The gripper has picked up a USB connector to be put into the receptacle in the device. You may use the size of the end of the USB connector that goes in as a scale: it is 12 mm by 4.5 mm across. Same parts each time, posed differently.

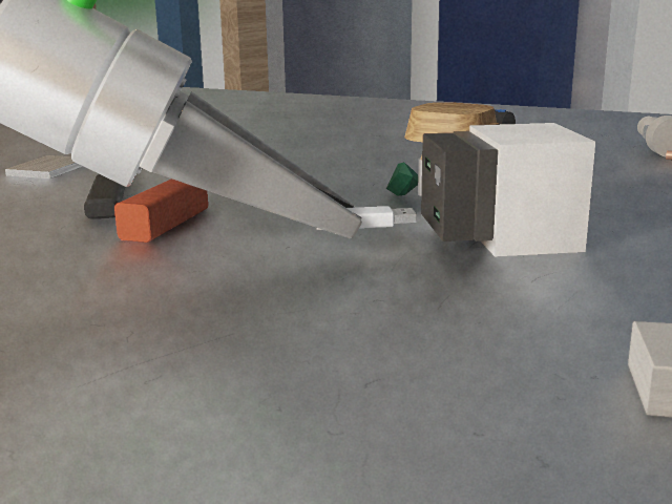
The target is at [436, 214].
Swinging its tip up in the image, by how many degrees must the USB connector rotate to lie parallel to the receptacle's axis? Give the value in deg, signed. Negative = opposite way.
0

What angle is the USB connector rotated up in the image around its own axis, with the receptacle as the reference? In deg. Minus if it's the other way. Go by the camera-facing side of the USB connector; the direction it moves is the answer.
0
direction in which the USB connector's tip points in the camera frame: [0.99, -0.05, 0.10]

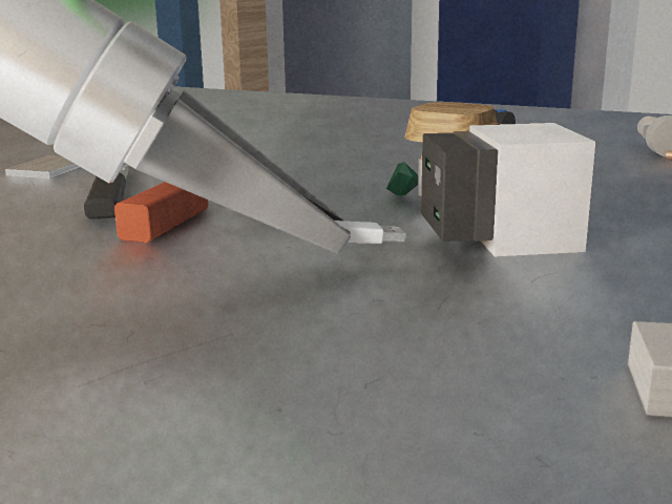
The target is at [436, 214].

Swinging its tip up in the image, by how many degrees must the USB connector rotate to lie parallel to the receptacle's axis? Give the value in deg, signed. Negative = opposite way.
5

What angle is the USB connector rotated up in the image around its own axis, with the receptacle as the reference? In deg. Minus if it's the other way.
1
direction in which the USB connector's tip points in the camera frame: [0.97, 0.04, 0.25]

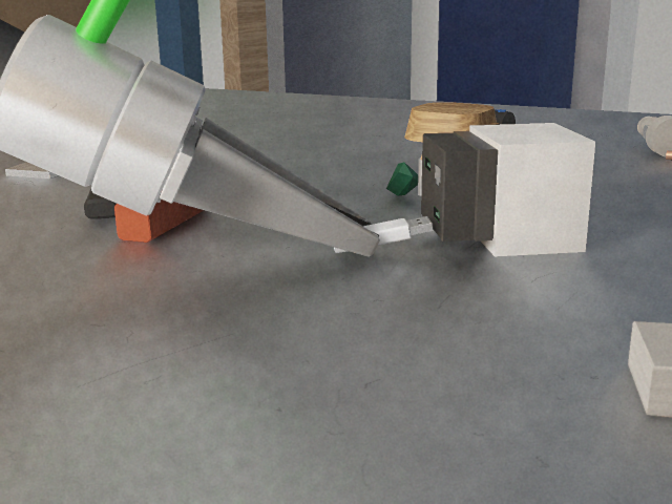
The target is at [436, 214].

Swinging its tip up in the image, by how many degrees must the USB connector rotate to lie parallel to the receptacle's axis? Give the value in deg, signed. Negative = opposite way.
-9

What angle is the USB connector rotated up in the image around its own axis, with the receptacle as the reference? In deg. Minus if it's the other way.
0
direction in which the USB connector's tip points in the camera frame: [0.98, -0.20, 0.04]

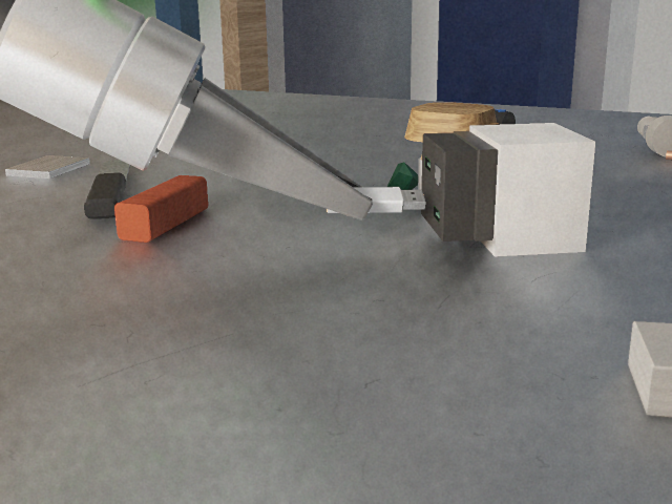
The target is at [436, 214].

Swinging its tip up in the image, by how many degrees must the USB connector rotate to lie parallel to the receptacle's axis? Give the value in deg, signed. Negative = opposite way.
2

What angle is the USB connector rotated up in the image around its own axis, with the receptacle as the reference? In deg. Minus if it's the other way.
-19
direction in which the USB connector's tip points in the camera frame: [0.99, -0.02, 0.11]

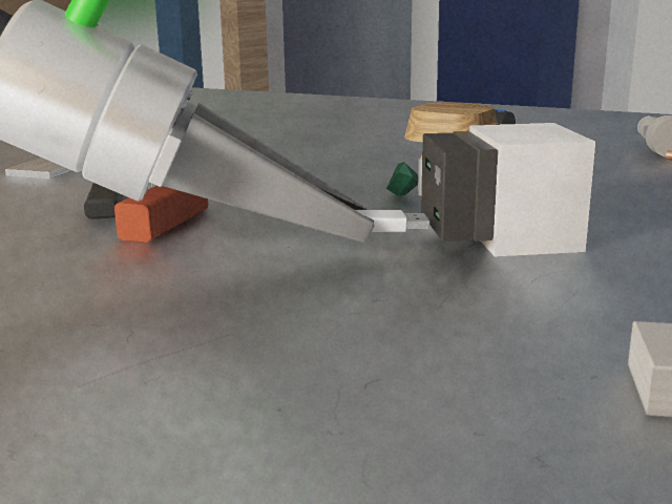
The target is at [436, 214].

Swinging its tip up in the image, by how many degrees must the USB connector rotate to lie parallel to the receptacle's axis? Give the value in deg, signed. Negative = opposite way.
3

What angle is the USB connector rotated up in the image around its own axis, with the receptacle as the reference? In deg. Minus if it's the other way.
-4
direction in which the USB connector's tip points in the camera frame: [0.99, 0.00, 0.14]

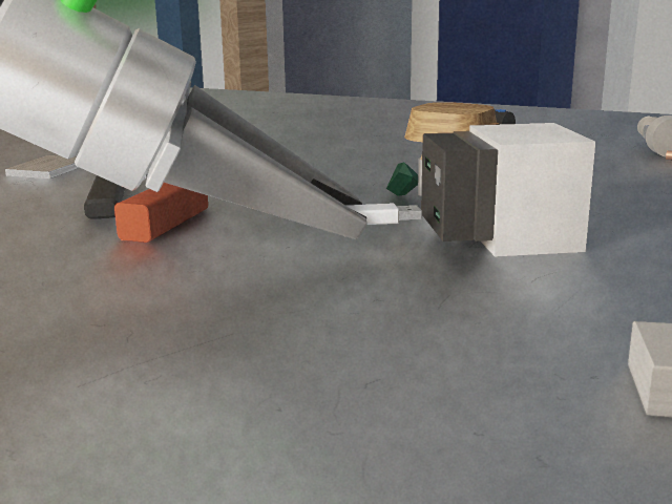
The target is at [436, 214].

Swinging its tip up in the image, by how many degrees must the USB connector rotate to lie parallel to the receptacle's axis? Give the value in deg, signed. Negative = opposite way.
0

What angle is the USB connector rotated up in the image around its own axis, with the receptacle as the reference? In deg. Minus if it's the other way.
1
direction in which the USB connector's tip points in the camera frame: [0.99, -0.05, 0.10]
